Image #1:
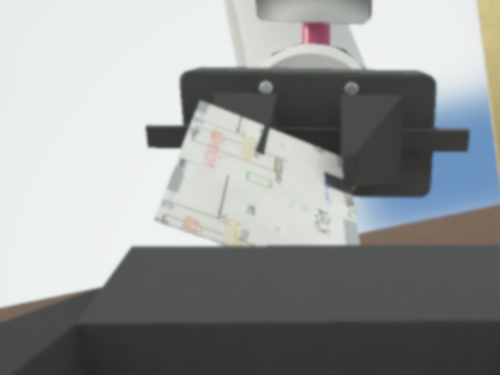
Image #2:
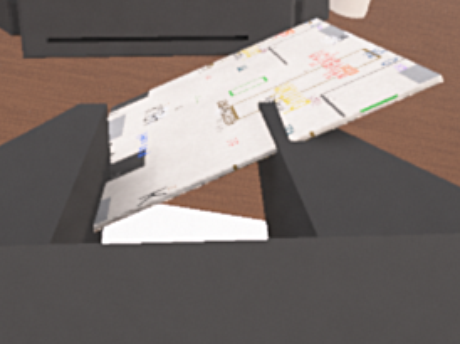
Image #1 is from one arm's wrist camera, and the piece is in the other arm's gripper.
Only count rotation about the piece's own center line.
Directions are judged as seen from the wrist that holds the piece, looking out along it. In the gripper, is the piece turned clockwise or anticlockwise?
anticlockwise
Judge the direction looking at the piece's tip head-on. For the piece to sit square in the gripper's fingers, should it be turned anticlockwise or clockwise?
anticlockwise
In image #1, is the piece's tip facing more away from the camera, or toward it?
toward
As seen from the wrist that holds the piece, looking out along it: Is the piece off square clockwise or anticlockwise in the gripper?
anticlockwise
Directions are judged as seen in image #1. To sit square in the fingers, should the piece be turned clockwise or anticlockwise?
anticlockwise
